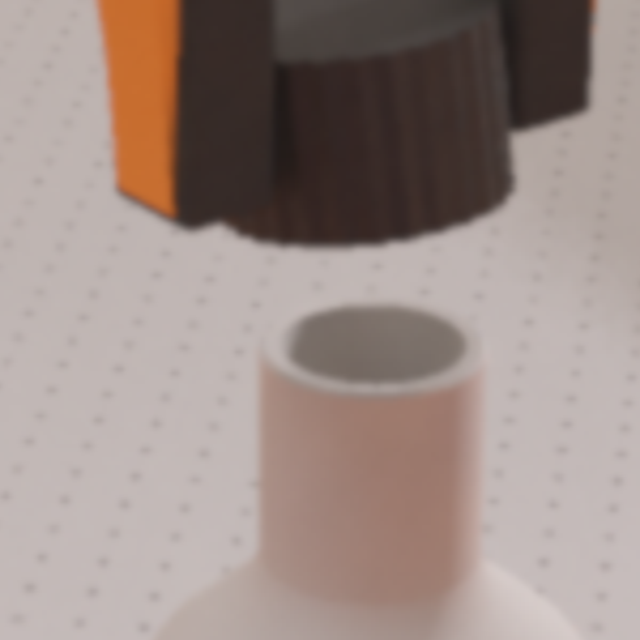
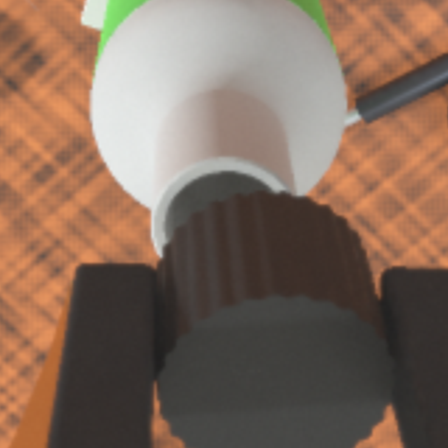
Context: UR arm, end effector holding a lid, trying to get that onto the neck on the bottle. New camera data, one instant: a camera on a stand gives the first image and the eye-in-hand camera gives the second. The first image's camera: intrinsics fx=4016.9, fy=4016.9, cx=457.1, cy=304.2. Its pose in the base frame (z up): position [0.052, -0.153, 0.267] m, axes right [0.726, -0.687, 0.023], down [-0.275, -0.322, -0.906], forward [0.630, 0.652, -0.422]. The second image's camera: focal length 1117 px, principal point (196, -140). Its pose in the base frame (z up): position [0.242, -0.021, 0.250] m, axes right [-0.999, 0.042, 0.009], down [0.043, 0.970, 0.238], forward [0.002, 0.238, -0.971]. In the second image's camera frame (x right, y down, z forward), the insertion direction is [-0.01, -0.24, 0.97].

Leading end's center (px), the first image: (367, 199)

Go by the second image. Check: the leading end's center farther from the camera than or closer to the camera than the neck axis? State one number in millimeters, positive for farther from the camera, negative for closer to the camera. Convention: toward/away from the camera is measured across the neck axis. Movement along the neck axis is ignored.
-2.6

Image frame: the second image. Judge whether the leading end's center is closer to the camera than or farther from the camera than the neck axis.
Closer

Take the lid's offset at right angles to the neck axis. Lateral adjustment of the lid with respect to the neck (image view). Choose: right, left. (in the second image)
Left
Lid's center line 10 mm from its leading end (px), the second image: (272, 352)
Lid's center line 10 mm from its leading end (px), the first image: (353, 71)
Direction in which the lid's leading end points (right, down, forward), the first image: [0.10, 0.94, 0.34]
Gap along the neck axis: 13.9 mm
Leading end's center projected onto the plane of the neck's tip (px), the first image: (365, 367)
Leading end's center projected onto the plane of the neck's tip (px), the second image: (254, 204)
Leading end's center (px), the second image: (262, 276)
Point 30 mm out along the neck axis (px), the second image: (237, 412)
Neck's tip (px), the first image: (373, 343)
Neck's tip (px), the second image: (226, 227)

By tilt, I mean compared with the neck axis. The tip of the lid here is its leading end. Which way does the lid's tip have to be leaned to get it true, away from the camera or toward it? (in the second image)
Away

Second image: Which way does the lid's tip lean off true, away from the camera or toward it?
Toward
